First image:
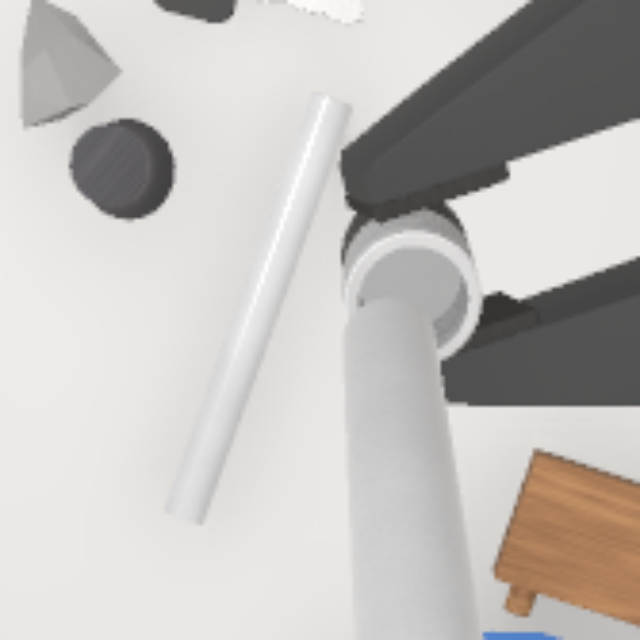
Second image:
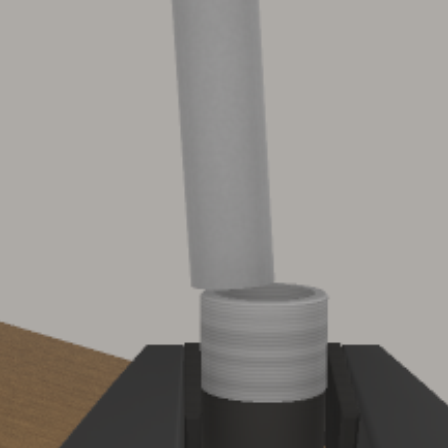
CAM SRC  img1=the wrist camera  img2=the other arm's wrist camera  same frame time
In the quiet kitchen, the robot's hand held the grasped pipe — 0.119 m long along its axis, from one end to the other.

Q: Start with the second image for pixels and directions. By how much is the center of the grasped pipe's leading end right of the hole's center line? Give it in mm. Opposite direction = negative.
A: -4.4

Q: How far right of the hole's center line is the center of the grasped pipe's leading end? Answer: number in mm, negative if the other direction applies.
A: -4.4

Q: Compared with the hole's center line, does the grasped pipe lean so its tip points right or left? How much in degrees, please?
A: 4° right

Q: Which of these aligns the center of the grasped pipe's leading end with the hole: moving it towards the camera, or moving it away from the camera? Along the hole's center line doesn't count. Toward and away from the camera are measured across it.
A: towards

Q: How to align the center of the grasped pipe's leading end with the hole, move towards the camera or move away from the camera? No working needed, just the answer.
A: towards
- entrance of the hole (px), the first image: (413, 301)
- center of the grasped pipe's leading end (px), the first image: (389, 342)
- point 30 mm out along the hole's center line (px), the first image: (426, 375)
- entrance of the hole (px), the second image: (264, 291)
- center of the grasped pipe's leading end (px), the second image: (232, 283)
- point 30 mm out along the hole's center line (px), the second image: (267, 69)
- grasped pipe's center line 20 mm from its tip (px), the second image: (224, 141)
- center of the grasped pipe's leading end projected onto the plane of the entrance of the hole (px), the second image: (232, 287)
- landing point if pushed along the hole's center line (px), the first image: (388, 341)
